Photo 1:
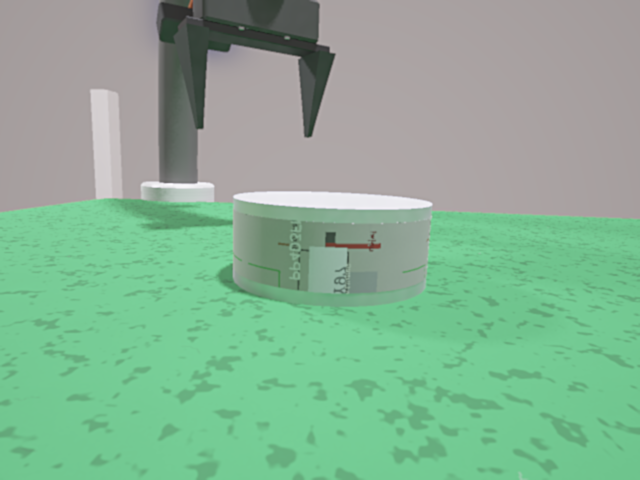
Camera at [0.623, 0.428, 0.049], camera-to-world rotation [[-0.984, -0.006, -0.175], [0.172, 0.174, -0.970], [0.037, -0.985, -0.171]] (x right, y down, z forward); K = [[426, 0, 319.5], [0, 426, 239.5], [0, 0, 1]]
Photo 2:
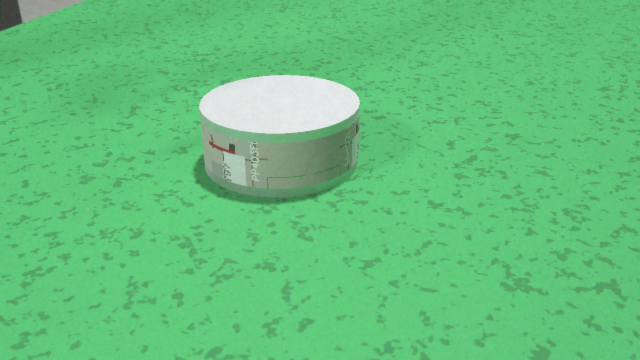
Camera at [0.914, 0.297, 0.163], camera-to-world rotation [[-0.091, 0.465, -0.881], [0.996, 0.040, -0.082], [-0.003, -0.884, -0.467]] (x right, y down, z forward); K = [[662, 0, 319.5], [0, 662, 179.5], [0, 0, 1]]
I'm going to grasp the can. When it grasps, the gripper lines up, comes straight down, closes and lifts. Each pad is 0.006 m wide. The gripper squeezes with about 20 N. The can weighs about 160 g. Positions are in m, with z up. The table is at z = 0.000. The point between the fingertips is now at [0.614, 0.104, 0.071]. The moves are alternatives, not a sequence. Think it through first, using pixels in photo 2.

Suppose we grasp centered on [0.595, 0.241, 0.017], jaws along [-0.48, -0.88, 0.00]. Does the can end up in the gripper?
Open fingertips: [213, 123] and [334, 157]
Their height above the table: 0.017 m
Way in: a finger hits the can at [208, 93].
Answer: No.

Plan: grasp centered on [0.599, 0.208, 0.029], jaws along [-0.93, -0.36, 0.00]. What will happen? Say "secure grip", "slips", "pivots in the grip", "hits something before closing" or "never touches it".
Open fingertips: [197, 93] and [218, 151]
Their height above the table: 0.029 m
Way in: clear.
The fingers overlap it by 0.006 m from their tips.
They meet a corner or a slope.
That's too steep for friction to hold.
Answer: slips
